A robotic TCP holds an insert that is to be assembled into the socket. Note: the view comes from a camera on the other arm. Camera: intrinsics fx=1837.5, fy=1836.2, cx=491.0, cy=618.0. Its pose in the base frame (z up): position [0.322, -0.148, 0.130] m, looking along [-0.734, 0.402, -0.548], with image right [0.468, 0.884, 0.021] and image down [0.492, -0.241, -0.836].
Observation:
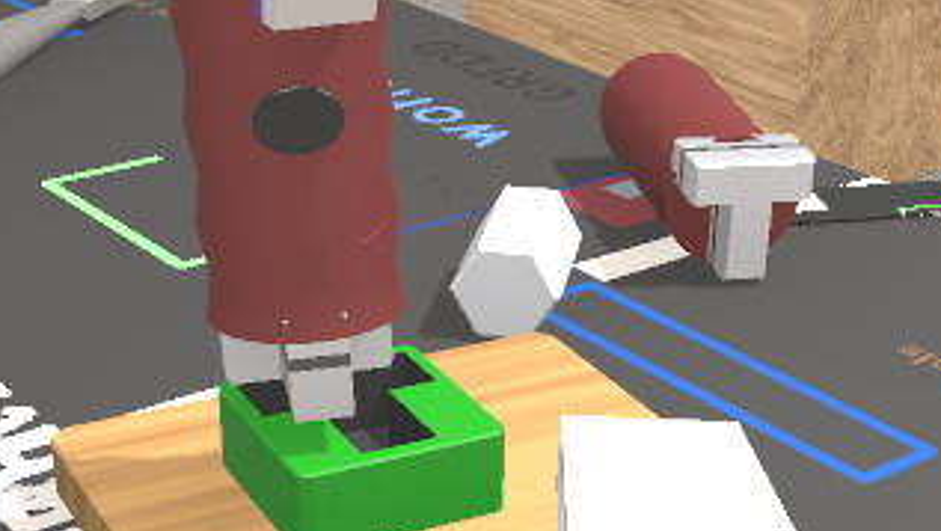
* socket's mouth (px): (359, 405)
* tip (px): (314, 386)
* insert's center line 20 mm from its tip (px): (300, 237)
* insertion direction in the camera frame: [-0.02, 0.84, 0.55]
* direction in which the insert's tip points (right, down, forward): [0.04, 0.85, 0.52]

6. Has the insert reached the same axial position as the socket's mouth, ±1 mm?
no
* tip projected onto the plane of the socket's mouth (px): (315, 414)

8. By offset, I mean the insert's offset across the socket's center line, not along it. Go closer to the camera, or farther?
Farther.

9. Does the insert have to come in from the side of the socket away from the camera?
No

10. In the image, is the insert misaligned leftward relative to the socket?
Yes

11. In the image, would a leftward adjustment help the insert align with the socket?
No

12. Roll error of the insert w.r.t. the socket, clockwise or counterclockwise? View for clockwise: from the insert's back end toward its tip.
clockwise

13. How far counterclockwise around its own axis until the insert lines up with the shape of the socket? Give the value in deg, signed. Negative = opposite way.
16

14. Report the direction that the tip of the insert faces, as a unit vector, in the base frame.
[0.06, 0.03, -1.00]

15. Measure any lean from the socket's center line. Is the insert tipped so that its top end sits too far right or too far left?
left

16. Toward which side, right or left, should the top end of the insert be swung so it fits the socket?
right

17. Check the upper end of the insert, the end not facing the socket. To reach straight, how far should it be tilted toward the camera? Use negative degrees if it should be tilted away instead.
2°

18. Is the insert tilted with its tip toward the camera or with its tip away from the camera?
It's tilted 2° with its tip toward the camera.

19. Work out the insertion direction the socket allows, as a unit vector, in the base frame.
[0.00, 0.00, -1.00]

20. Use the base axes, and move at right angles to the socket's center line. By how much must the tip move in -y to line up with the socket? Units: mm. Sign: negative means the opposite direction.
-6
